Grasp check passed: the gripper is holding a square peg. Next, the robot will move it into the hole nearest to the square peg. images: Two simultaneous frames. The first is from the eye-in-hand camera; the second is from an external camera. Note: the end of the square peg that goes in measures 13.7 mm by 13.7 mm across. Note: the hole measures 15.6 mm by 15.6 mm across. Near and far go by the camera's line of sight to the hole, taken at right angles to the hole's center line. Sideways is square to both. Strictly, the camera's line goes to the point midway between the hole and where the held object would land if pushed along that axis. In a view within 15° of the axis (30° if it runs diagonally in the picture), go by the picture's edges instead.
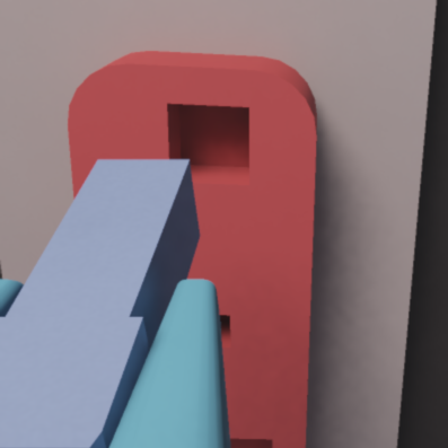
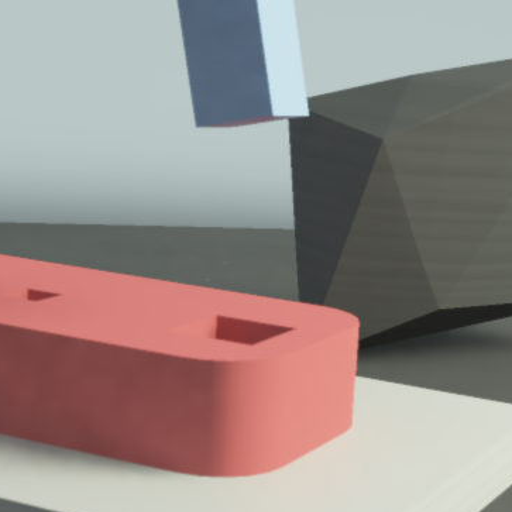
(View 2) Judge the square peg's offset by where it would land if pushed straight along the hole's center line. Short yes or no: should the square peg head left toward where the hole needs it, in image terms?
Yes
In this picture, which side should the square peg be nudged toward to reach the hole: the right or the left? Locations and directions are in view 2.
It should be nudged toward the left.
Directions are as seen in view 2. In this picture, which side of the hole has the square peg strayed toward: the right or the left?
It has strayed toward the right.
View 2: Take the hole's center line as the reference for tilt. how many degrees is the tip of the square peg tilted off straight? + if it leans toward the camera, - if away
+8.0°
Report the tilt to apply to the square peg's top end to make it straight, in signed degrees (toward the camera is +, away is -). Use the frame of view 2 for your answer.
+8.0°
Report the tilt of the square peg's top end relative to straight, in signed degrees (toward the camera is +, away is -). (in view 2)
-8.0°
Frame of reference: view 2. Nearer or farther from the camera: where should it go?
nearer
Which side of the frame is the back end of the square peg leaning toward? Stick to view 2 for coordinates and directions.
Left
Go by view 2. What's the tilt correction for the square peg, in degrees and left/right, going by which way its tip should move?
10.6° left
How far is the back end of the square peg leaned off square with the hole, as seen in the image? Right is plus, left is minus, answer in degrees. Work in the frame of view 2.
-10.6°
